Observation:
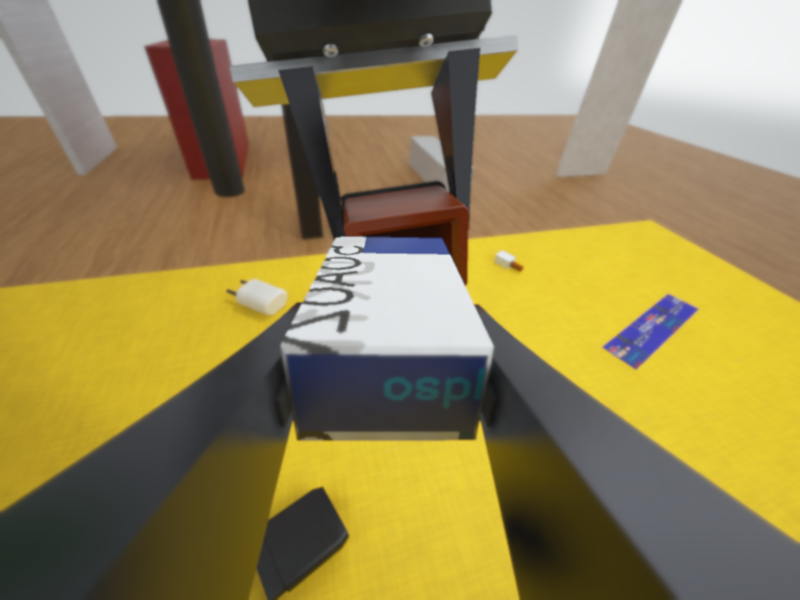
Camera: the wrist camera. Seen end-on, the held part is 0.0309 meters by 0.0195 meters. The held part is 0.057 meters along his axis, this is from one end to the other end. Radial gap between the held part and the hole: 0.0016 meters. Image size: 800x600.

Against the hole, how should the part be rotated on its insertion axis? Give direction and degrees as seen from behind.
Anticlockwise 8°

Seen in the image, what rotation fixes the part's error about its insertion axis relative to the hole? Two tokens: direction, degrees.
anticlockwise 8

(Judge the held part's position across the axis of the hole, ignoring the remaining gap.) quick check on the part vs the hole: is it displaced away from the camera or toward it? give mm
toward the camera, 11.2 mm

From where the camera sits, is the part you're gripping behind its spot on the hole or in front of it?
In front

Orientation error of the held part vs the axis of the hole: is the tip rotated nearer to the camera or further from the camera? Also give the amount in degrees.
further, 6°

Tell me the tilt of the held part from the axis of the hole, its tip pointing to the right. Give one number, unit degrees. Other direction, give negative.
6

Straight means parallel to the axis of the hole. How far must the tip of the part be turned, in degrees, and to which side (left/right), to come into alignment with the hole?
6 degrees, left
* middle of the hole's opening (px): (410, 258)
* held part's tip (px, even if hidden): (389, 267)
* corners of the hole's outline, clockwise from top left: (362, 237), (453, 223), (454, 277), (371, 291)
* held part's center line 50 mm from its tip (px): (387, 373)
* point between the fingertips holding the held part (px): (388, 311)
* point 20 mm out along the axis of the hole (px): (422, 282)
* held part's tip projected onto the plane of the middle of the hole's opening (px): (380, 240)
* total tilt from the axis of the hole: 9°
